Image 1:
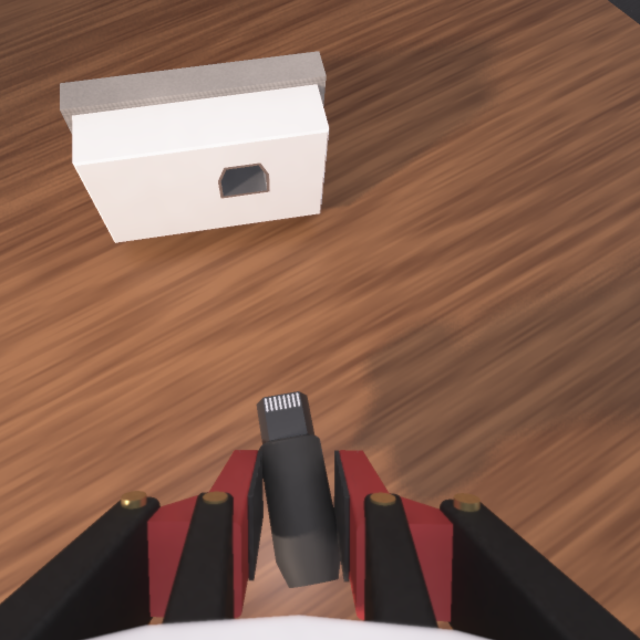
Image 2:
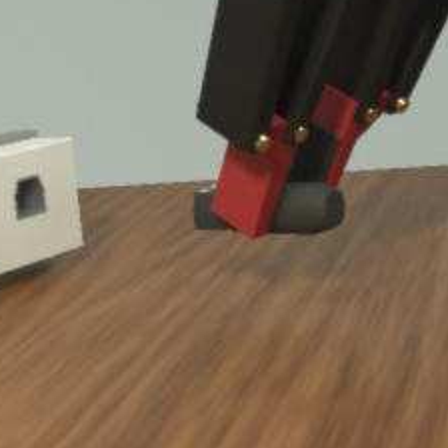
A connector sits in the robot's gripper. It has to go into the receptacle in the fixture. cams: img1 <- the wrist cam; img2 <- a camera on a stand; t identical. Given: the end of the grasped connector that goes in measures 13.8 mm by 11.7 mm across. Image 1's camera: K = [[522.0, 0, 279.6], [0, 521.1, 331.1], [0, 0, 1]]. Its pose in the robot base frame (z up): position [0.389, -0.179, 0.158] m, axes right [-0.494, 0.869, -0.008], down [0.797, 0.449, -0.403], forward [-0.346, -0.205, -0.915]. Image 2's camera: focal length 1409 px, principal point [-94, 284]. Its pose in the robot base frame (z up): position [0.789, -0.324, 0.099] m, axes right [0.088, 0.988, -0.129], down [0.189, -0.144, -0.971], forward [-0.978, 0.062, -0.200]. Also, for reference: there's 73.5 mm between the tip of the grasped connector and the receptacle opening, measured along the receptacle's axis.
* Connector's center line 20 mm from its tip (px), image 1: [294, 475]
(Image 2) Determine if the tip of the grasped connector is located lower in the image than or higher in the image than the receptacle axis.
Lower
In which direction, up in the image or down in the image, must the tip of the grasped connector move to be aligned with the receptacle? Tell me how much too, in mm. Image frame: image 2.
2 mm up
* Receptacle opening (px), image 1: [243, 180]
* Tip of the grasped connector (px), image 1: [281, 400]
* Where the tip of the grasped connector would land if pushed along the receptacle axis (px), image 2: [30, 203]
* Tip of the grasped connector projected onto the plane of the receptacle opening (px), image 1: [244, 185]
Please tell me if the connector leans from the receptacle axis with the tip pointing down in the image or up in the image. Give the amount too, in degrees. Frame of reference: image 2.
0°
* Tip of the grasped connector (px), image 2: [205, 206]
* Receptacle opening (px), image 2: [29, 196]
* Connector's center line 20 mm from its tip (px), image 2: [260, 207]
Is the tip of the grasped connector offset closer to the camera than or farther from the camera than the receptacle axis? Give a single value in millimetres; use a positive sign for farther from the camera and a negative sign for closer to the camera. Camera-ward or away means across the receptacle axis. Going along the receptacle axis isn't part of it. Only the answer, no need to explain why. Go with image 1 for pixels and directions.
2
